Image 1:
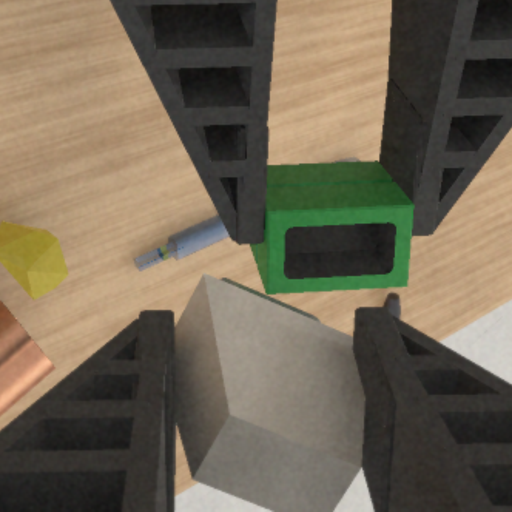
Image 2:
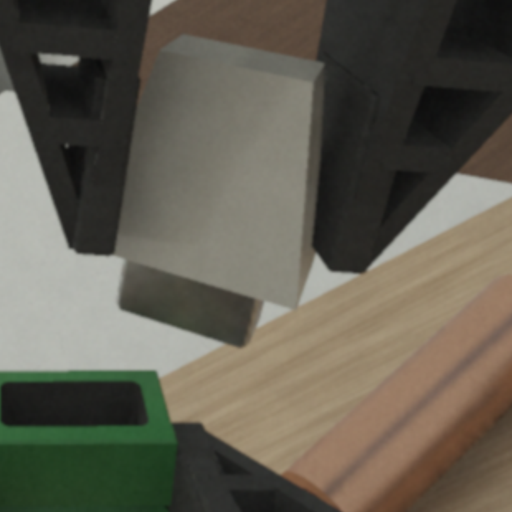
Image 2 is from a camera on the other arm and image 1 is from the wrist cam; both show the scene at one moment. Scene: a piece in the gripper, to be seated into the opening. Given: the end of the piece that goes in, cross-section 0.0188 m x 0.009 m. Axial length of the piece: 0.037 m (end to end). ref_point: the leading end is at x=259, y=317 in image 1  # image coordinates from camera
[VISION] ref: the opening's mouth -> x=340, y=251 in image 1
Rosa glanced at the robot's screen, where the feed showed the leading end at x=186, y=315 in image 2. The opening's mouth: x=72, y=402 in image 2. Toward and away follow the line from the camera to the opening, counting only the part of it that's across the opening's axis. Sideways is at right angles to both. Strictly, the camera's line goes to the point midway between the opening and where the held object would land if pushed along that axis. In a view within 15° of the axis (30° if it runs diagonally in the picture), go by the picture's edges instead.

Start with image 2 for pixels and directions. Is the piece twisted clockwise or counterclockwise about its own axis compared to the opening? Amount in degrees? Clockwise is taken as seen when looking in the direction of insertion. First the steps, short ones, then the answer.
Across its leading end, its midline runs from x=126, y=296 to x=250, y=334
Matched to the opening, that would run from x=123, y=309 to x=249, y=320
So it's rolled about 26° clockwise
Answer: 26° clockwise
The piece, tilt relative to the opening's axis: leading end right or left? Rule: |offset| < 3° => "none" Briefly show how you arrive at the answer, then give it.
Leading end at x=186, y=315
30 mm back along its center line: x=231, y=111
If it were straight, that would be at x=208, y=109
The difference has a component of 24.0 px right
At about 8.13 px/mm, that's 24.0 / 8.13 = 3.0 mm
Its tail end leans asin(3.0 / 30) = 6° that way, so its leading end points left
Answer: left
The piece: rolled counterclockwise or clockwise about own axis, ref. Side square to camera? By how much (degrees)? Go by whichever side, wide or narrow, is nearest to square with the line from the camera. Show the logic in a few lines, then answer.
Across its leading end, its midline runs from x=126, y=296 to x=250, y=334
Square to the camera, that would run from x=124, y=300 to x=251, y=330
So it's rolled about 9° clockwise
Answer: 9° clockwise
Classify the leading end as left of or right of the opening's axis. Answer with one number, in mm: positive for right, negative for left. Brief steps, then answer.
Leading end at x=186, y=315, opening at x=72, y=402
Gap along the axis ≈ 10.3 mm
Pushed straight in, it lands at x=180, y=376
Its miss has a component of 105.7 px right
Scale that way ≈ 7.16 px/mm
Offset = 105.7 / 7.16 = 14.8 mm
Answer: 14.8
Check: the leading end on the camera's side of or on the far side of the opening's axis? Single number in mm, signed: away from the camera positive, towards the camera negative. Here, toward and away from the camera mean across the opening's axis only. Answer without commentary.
8.9
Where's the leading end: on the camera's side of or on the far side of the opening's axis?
far side
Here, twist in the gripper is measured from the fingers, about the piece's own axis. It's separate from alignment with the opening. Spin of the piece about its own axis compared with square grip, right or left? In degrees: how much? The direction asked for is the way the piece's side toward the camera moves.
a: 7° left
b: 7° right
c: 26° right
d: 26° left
d
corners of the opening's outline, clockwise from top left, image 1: x=285, y=227, x=396, y=221, x=393, y=273, x=283, y=279
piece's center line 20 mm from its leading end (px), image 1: x=267, y=390
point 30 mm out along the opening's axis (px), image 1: x=391, y=345
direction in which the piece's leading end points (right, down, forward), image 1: [0.00, -0.31, 0.95]
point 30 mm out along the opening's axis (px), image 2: x=81, y=204
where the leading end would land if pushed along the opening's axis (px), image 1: x=249, y=287
